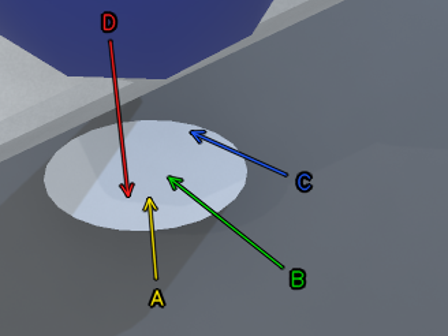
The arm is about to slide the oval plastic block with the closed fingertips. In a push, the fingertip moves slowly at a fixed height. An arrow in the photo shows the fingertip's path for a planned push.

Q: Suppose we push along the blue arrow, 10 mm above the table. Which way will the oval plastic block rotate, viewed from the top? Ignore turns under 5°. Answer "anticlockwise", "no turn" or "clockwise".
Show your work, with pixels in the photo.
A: The push goes from (286, 174) to (192, 132).
In the photo, it goes mostly left.
The center of mass is at (147, 177).
The push's line passes above the center of mass.
Pushing left, above the center of mass, turns it counterclockwise.
Answer: anticlockwise
